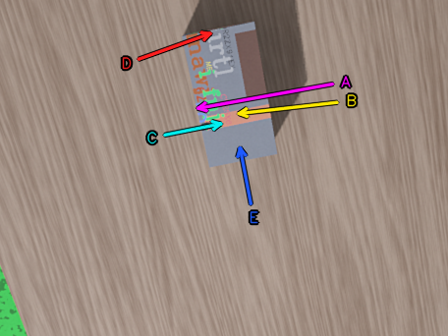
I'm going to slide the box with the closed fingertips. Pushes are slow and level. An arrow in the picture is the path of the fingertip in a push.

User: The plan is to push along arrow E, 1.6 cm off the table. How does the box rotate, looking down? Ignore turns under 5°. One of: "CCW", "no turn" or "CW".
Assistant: no turn
